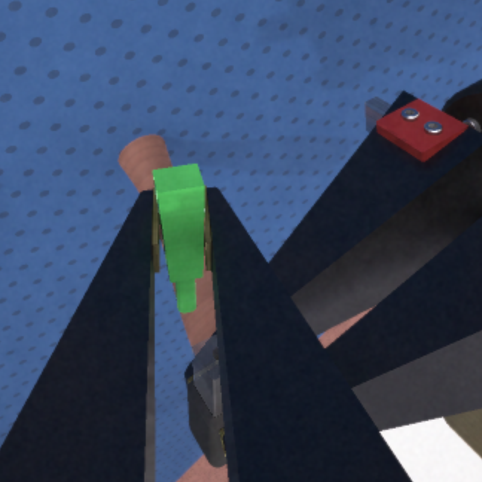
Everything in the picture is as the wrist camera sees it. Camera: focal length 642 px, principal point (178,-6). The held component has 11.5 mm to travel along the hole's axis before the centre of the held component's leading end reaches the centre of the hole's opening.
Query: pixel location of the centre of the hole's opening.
(223,352)
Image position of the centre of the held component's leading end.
(187,307)
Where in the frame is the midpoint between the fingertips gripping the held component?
(180,199)
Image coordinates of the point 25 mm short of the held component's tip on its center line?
(179,200)
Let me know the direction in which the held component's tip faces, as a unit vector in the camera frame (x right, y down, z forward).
[0.06, 0.94, 0.33]
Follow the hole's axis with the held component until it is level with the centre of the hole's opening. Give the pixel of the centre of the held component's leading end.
(189,350)
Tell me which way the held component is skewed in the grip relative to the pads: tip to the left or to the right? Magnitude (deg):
Right, 1°
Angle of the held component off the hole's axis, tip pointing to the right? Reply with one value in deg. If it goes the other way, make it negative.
1
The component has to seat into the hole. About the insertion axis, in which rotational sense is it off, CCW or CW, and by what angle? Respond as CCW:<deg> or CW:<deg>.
CW:18
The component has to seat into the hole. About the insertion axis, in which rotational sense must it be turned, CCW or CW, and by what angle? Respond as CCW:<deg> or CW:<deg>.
CCW:18
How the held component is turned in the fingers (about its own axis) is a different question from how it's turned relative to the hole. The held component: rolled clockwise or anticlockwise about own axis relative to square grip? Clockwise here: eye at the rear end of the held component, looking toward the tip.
Anticlockwise
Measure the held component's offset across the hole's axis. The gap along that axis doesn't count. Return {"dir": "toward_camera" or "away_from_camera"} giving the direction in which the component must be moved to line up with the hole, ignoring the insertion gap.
{"dir": "toward_camera"}
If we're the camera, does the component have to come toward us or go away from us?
toward us
